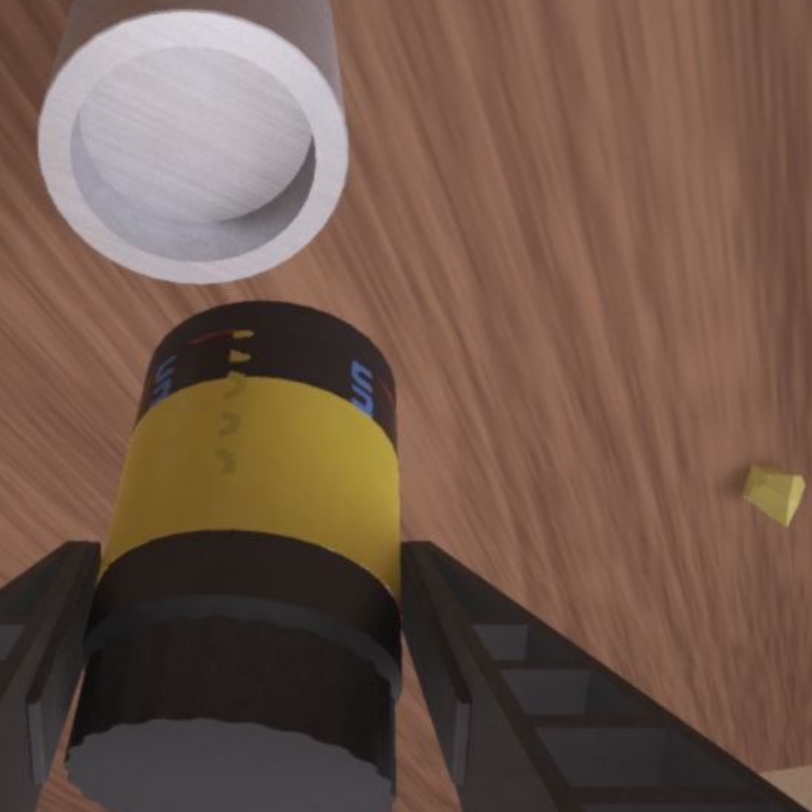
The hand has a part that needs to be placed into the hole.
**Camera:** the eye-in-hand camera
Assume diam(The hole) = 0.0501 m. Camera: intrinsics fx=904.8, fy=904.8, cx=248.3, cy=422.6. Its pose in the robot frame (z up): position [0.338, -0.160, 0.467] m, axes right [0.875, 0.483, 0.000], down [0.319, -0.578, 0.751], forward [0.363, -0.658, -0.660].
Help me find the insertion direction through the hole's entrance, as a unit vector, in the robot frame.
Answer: [0.00, 0.00, -1.00]
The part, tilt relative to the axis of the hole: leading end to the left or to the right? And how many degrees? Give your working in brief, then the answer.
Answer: Leading end at (271, 387)
50 mm back along its center line: (242, 660)
If it were straight, that would be at (277, 664)
The difference has a component of 35.3 px to the left
At about 7.63 px/mm, that's 35.3 / 7.63 = 4.6 mm
Its tail end leans asin(4.6 / 50) = 5° that way, so its leading end points to the right
So: 5° right
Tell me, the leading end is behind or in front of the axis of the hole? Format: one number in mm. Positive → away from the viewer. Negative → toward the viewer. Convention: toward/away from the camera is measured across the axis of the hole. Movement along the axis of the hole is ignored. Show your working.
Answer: Leading end at (271, 387), hole at (193, 165)
Gap along the axis ≈ 57.0 mm
Pushed straight in, it lands at (266, 189)
Its miss has a component of 22.5 px away from the viewer
Scale that way ≈ 4.18 px/mm
Offset = 22.5 / 4.18 = 5.4 mm
So: +5.4
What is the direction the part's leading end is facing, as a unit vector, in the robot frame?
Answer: [0.09, 0.03, -1.00]
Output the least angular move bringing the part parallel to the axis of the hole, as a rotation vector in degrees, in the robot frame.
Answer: [-2, 5, 0]
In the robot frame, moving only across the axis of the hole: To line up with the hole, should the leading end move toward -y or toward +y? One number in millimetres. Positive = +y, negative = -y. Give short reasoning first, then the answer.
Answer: Move to the right ≈ -15.2 mm, along [0.89, 0.45, 0.00]
Move away from the viewer ≈ -5.4 mm, along [0.45, -0.89, 0.00]
y: -15.2 × 0.45 + -5.4 × -0.89 = -2.0 mm
So: -2.0
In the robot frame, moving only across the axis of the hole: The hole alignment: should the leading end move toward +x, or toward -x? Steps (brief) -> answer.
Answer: Move to the right ≈ -15.2 mm, along [0.89, 0.45, 0.00]
Move away from the viewer ≈ -5.4 mm, along [0.45, -0.89, 0.00]
x: -15.2 × 0.89 + -5.4 × 0.45 = -16.0 mm
So: -x
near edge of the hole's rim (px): (192, 46)
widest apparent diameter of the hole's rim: 247 px
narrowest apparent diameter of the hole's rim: 214 px
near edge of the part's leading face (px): (277, 302)
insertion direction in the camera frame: [0.00, -0.75, 0.66]
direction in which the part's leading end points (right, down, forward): [0.09, -0.74, 0.67]
